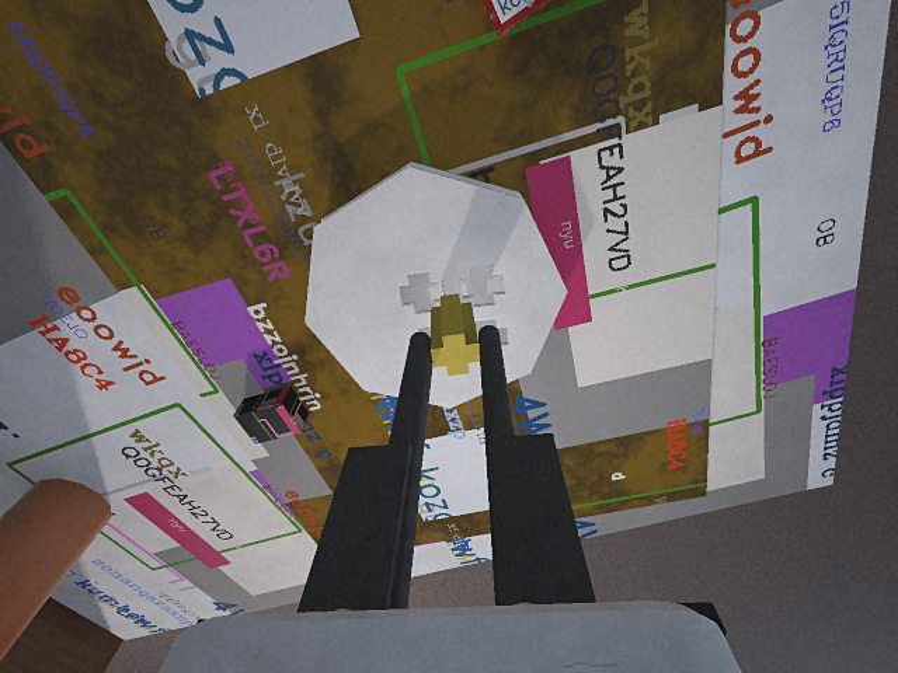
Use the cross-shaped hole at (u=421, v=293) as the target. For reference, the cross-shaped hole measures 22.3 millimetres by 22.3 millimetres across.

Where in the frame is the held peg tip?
x=452, y=312
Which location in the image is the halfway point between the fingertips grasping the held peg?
x=455, y=344
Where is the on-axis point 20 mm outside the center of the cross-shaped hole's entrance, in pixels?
x=419, y=310
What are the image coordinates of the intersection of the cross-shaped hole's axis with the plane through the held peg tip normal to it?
x=421, y=296
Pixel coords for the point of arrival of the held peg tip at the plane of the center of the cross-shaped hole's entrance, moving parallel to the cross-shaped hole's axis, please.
x=452, y=309
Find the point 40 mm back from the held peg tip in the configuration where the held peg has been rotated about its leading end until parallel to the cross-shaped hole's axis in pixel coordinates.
x=452, y=354
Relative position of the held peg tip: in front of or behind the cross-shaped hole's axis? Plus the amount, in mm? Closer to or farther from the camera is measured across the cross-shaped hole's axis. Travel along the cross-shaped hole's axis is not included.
behind, 8.5 mm
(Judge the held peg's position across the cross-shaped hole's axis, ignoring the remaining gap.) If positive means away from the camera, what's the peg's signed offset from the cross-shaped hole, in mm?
+8.5 mm
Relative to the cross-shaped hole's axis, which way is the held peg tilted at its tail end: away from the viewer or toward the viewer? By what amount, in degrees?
toward, 1°
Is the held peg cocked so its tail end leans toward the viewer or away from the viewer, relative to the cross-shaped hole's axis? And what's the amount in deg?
toward, 1°
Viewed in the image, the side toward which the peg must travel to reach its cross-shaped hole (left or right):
Left
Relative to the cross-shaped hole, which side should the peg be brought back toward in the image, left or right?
Left
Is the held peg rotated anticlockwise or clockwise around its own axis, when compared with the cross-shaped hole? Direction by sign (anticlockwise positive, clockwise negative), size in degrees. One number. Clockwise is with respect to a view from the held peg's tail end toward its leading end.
0
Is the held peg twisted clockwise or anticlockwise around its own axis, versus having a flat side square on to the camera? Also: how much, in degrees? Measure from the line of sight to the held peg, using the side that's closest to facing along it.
anticlockwise, 3°
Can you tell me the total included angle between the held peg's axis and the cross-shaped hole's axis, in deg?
2°
